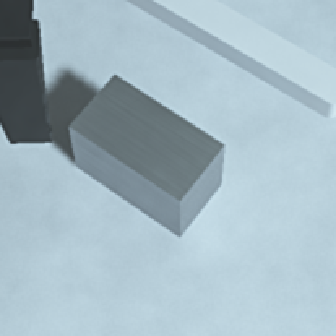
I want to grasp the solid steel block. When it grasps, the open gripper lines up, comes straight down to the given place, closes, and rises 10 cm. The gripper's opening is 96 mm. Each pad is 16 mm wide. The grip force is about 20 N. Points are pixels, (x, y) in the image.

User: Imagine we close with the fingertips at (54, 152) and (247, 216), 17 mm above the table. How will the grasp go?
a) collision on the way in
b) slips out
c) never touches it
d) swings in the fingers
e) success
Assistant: e
